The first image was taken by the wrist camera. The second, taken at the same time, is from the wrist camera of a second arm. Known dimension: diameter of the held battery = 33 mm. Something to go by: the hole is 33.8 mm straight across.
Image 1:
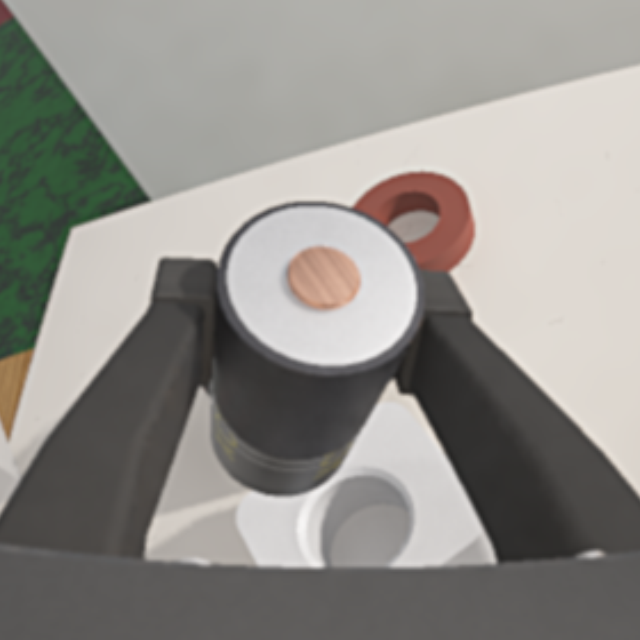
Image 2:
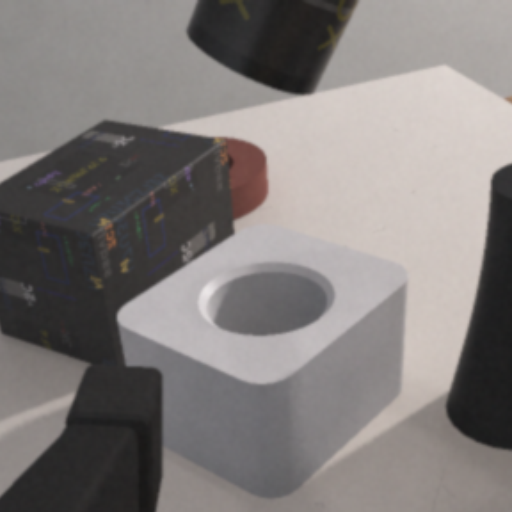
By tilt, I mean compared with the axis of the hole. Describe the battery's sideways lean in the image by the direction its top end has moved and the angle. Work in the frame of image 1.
Right, 27°
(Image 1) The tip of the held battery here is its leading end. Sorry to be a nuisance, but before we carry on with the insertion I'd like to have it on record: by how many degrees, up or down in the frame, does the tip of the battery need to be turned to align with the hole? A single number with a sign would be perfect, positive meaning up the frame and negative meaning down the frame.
-9°
